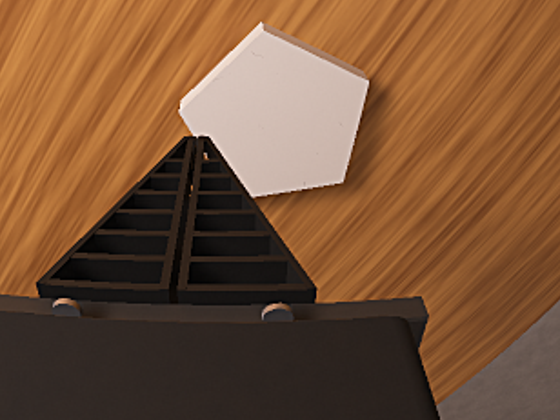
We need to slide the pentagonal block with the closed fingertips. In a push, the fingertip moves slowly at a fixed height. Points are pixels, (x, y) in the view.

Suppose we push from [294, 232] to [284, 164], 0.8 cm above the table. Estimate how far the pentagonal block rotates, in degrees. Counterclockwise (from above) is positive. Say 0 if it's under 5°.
0
